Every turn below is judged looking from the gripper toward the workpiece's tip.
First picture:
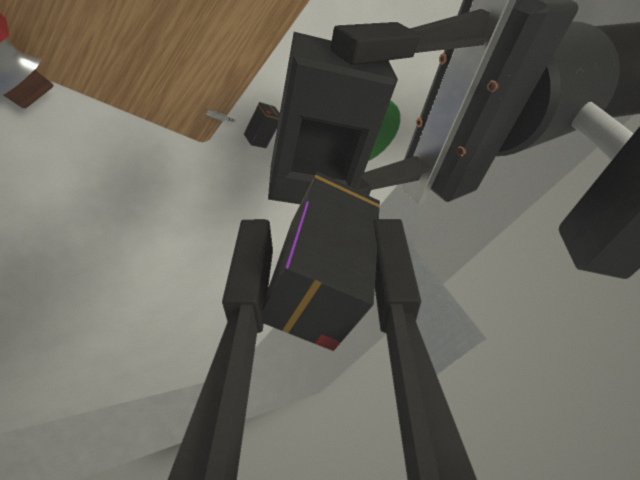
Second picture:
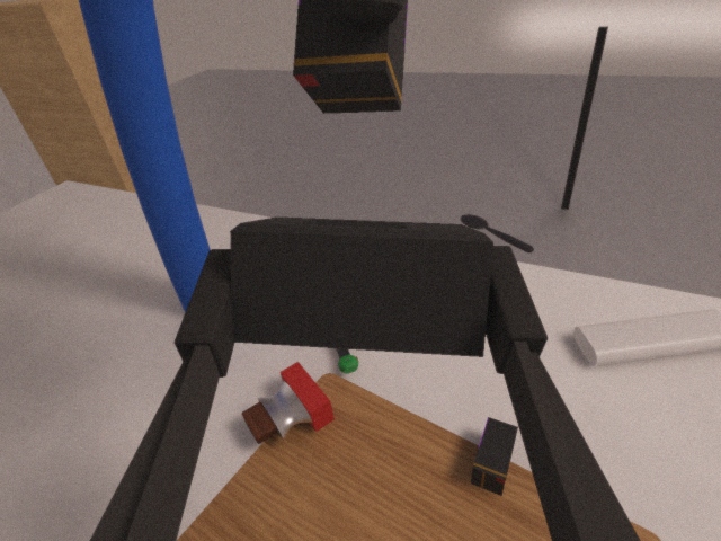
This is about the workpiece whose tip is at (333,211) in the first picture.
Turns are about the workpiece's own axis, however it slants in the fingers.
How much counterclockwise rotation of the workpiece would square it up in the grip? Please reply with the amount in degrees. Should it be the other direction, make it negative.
+24.0
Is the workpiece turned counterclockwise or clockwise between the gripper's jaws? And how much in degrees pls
Clockwise, 24.0°
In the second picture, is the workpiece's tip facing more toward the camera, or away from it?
Toward
